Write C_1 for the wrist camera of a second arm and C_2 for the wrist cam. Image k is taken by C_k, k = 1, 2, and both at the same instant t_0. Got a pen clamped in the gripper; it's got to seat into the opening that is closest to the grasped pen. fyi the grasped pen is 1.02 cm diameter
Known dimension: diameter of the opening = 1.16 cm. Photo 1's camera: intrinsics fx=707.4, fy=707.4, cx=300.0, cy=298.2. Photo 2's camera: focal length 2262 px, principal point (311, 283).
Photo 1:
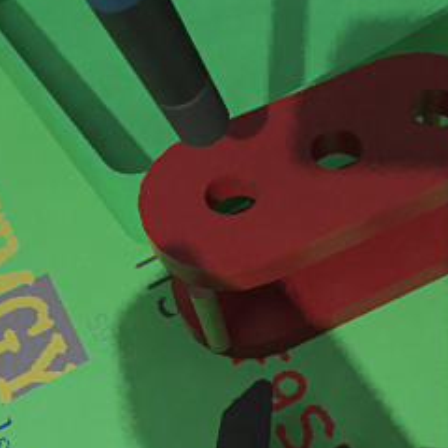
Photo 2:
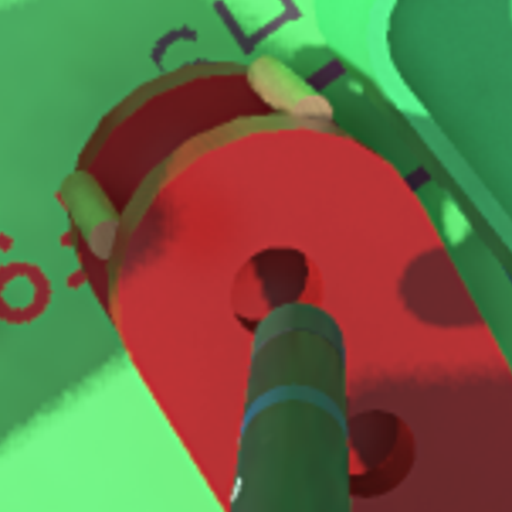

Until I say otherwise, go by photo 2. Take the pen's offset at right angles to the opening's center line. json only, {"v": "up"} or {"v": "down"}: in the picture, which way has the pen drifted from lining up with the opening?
{"v": "up"}
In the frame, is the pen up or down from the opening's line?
It's up from the line in the frame.
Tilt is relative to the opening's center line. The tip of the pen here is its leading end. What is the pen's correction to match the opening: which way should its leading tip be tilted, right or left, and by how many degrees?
Left, 15.0 degrees
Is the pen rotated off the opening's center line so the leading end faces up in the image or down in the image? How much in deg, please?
5.8° down
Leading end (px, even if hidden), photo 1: (204, 125)
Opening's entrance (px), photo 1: (231, 193)
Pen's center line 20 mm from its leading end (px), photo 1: (164, 58)
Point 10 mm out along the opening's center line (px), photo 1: (224, 160)
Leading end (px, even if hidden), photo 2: (299, 345)
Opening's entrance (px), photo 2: (277, 293)
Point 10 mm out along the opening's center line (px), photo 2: (298, 318)
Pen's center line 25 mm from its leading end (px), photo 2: (296, 403)
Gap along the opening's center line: 23 mm
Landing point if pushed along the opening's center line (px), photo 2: (251, 285)
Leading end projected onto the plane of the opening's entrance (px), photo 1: (224, 205)
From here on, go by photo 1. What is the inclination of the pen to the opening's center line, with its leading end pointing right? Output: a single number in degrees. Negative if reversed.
+9.7
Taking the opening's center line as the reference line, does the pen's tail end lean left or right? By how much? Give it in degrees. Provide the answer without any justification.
9.7° left
